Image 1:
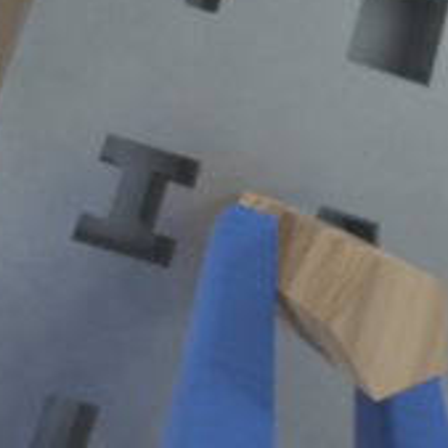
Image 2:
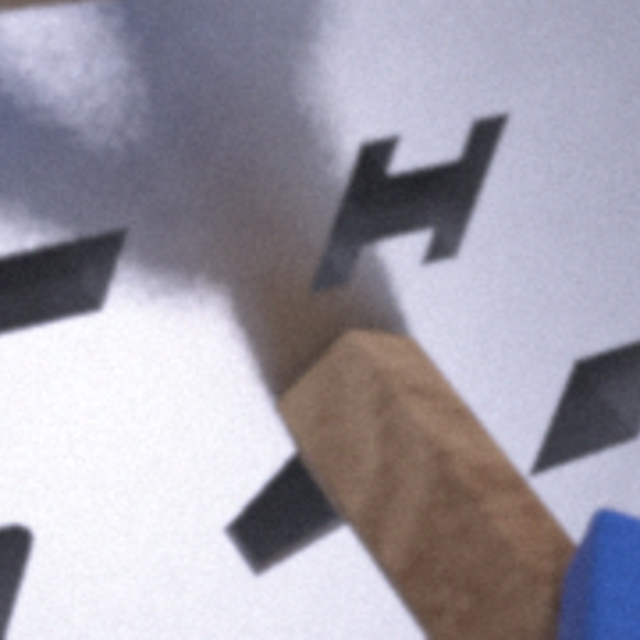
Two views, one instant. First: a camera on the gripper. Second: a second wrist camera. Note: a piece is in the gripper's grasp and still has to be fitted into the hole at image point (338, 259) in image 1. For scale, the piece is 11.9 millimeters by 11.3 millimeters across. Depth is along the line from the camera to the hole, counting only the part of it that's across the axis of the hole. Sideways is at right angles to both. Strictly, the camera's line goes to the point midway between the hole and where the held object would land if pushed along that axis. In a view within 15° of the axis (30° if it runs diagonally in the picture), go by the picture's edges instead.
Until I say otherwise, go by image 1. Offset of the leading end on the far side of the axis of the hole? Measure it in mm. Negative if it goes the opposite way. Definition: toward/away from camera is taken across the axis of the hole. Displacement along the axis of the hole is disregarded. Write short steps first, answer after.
Image 1: leading end at (257, 238), hole at (338, 259)
Image 2: leading end at (344, 387), hole at (303, 502)
Let g be the gap along the axis, d the offset away from image 1's camera, and s the offset downward in image 1
s ≈ 2.9 mm
In image 1 it looks -10.8 mm out along the axis: 0.31 g + 0.95 d - 0.02 s = -10.8
In image 2 it looks -4.6 mm out along the axis: 0.87 g + 0.32 d - 0.39 s = -4.6
Solving: g = 0.2 mm, d = -11.4 mm
=> -11.4
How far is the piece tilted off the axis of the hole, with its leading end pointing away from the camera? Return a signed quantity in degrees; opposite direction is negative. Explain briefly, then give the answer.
Leading end at (257, 238)
50 mm back along its center line: (376, 314)
If it were straight, that would be at (371, 312)
The difference has a component of 6.0 px further from the camera
At about 9.99 px/mm, that's 6.0 / 9.99 = 0.6 mm
Its tail end leans asin(0.6 / 50) = 1° that way, so its leading end points nearer to the camera
=> -1
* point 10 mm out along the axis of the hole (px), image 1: (360, 272)
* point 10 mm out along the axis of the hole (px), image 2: (373, 602)
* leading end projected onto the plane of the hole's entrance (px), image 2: (342, 385)
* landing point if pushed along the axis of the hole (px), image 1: (257, 238)
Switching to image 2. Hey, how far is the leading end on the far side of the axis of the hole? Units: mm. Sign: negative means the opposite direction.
-9.3
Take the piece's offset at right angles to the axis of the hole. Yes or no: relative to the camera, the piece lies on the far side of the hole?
No
